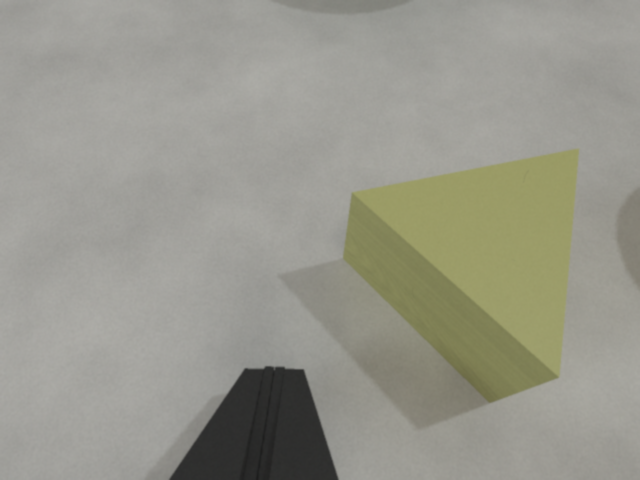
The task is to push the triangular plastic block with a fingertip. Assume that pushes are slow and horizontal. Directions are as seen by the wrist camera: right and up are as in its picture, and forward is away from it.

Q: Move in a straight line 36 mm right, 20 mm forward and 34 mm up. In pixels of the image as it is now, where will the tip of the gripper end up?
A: [404, 246]

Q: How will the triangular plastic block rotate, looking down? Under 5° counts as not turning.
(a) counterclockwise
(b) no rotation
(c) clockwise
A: c
